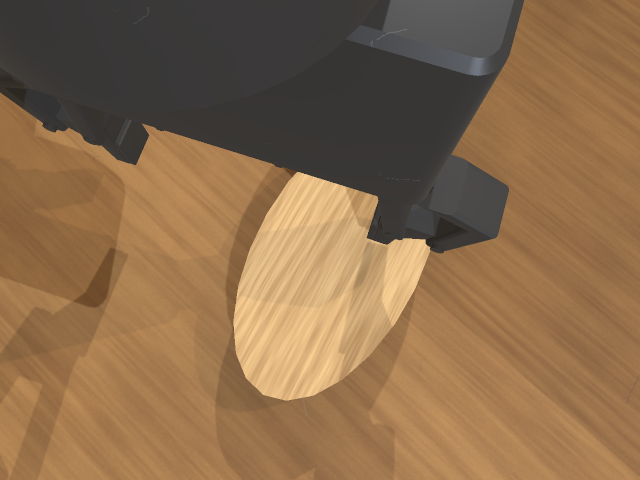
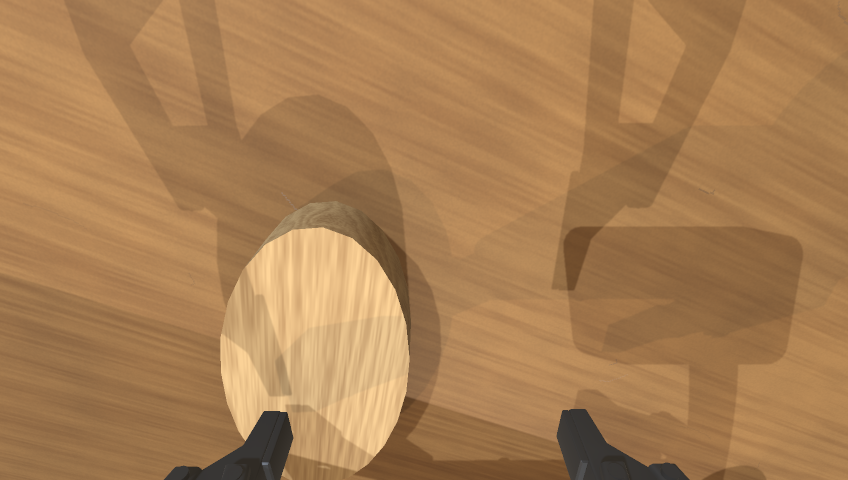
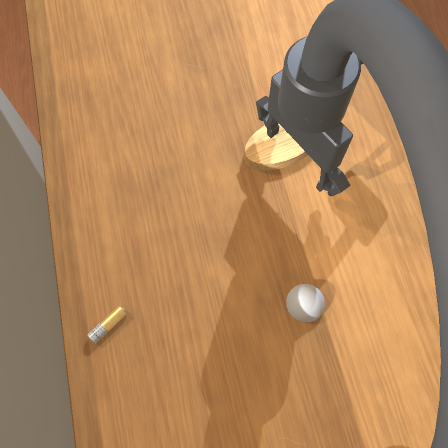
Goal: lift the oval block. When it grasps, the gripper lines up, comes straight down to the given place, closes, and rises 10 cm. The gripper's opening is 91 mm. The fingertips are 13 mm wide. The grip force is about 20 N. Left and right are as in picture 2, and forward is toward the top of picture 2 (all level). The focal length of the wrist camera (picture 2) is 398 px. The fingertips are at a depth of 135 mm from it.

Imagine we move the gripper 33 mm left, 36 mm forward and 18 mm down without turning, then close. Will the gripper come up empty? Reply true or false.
false

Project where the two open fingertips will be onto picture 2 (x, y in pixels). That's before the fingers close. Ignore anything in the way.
(191, 307) and (461, 305)

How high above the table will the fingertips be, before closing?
9 mm

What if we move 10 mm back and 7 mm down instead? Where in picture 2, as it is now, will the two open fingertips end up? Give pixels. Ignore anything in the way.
(301, 425) and (548, 424)

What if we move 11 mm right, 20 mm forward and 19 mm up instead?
(298, 436) and (629, 434)

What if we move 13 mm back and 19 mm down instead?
(310, 404) and (538, 402)

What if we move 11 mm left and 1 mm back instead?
(260, 427) and (526, 425)
